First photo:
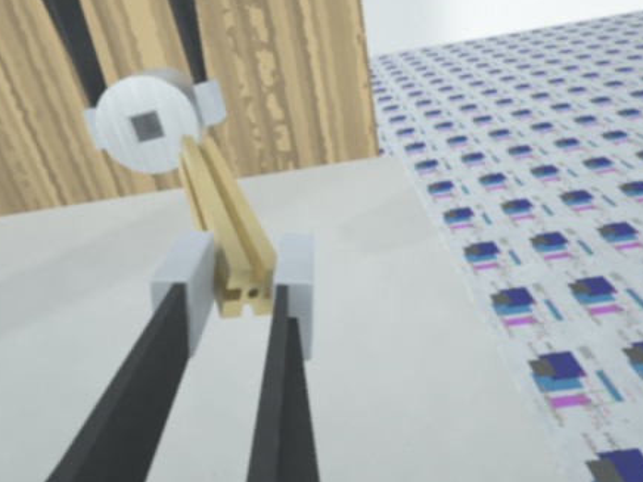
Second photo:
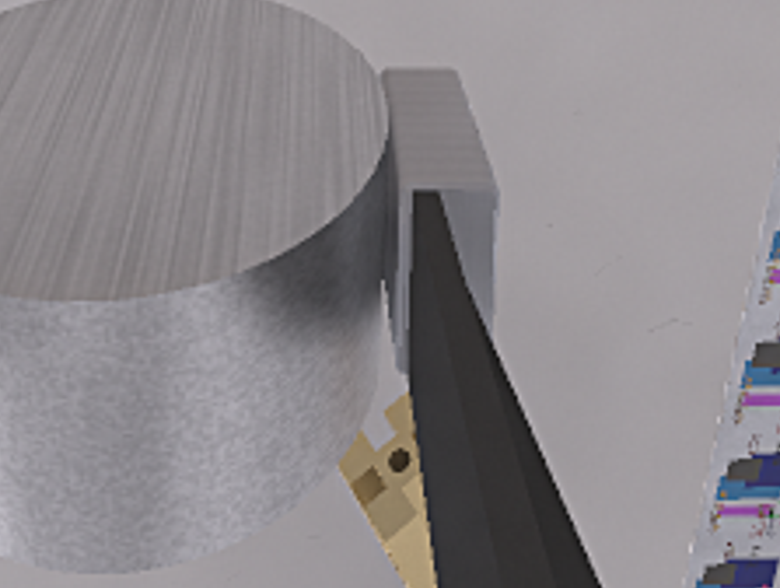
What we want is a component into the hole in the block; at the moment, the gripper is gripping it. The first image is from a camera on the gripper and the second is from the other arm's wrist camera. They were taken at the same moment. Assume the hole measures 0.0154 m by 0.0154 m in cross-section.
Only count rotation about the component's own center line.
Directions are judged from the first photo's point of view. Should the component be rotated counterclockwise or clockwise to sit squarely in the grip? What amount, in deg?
14° counterclockwise
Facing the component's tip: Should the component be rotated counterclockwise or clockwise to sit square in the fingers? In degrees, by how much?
14° clockwise
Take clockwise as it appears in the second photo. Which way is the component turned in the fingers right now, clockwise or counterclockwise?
Counterclockwise
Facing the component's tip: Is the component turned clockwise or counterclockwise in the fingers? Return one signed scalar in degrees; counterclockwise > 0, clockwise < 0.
14
